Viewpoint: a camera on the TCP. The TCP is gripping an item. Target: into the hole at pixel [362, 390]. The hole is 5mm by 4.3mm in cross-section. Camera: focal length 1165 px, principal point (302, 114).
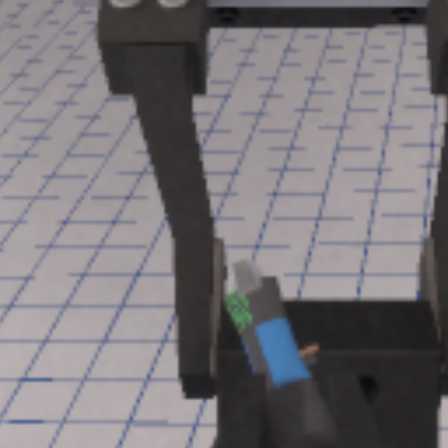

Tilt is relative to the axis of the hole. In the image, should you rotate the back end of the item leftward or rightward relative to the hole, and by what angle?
Leftward, 9°
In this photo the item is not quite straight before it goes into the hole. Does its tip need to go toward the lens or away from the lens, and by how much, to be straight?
Toward the lens, 5°
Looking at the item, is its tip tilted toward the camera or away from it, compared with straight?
away
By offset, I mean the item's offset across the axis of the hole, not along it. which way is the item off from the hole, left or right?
left
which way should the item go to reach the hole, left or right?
right
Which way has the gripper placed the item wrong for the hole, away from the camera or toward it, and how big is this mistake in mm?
Toward the camera, 20.0 mm.
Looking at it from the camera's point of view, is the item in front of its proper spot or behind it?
front
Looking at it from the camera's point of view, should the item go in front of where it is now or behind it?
behind
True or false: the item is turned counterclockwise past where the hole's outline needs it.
True
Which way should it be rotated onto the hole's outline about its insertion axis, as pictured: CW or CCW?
CW
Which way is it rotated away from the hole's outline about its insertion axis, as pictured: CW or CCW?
CCW
